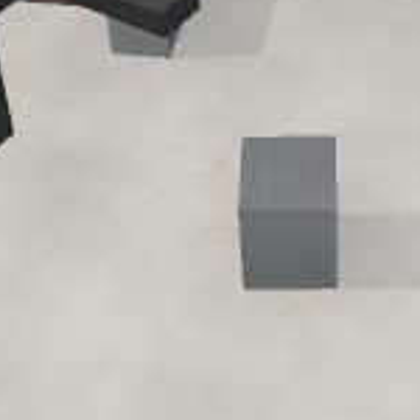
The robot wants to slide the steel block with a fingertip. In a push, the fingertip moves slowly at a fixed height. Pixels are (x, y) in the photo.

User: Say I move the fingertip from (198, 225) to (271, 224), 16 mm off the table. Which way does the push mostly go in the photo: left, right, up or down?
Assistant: right

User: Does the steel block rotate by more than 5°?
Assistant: No
